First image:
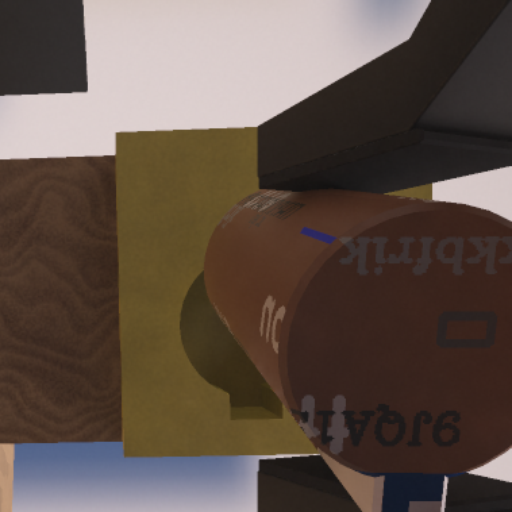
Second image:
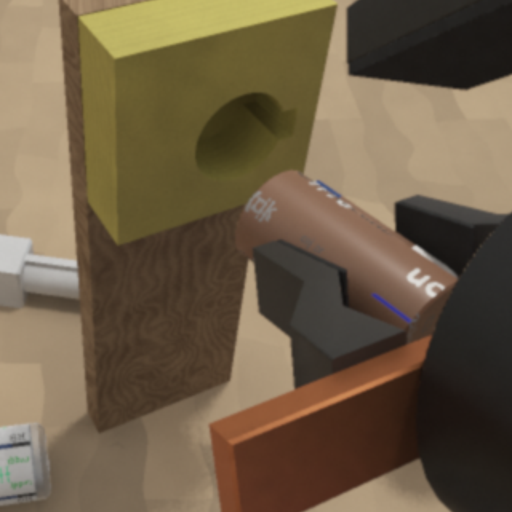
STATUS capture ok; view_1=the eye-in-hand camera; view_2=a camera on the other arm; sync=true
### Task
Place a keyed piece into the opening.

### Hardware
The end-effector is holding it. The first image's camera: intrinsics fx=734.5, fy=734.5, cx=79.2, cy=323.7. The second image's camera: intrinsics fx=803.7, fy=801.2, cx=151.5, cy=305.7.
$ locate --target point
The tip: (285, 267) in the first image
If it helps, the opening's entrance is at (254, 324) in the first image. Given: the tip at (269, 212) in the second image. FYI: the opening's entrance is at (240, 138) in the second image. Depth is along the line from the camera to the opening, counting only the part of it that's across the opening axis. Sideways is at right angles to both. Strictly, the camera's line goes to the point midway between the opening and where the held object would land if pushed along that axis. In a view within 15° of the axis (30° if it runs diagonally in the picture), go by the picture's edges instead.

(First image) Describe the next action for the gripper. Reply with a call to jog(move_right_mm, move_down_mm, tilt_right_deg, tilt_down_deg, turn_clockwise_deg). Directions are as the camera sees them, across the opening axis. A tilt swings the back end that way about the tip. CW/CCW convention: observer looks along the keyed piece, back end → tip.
jog(0.8, 7.9, -1, -12, -2)
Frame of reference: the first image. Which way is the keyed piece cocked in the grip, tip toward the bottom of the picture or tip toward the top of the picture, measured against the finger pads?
Up
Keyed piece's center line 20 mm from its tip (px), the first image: (329, 292)
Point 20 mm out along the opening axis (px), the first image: (280, 325)
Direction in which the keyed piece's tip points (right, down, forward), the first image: [0.03, -0.22, 0.98]
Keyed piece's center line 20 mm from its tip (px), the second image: (335, 260)
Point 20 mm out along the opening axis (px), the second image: (283, 184)
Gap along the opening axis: 26.6 mm
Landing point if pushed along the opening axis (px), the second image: (212, 148)
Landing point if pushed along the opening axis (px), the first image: (249, 278)
